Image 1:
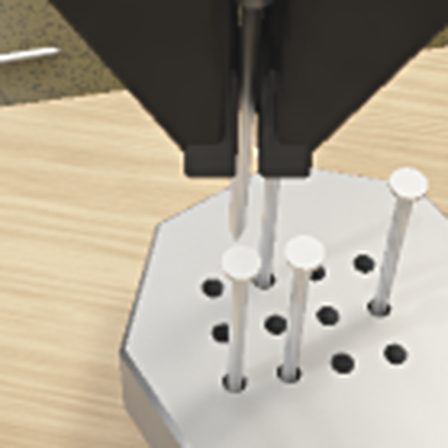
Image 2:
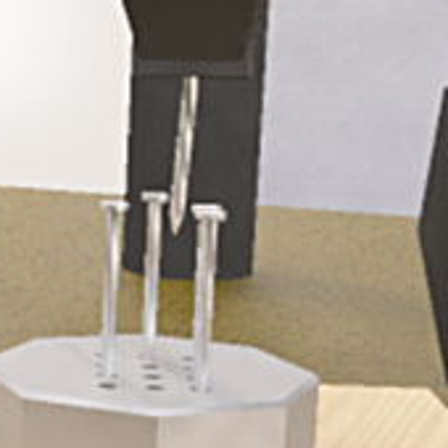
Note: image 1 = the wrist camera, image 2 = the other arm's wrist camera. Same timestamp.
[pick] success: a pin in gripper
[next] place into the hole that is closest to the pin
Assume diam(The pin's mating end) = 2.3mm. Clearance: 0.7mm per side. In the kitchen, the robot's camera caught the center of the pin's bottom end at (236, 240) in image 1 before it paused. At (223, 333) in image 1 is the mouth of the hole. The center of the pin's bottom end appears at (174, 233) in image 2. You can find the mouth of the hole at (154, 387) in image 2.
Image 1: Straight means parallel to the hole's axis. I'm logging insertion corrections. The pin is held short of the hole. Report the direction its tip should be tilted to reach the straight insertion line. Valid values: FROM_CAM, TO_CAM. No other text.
TO_CAM
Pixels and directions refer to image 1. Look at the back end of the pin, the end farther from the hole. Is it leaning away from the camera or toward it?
Toward it
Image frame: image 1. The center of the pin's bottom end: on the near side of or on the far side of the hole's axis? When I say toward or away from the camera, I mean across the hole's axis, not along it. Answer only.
near side
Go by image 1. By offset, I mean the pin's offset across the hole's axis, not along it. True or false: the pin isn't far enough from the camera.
True
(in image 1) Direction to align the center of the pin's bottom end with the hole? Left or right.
left
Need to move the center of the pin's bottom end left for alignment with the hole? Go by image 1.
yes
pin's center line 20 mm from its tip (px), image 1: (241, 153)
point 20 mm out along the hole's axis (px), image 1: (226, 261)
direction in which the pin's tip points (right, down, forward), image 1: [-0.01, 0.63, 0.78]
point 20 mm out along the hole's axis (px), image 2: (159, 278)
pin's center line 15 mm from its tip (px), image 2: (183, 149)
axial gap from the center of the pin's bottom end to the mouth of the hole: 28.1 mm
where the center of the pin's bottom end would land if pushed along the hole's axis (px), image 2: (166, 387)
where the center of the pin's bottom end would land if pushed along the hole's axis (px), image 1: (230, 345)
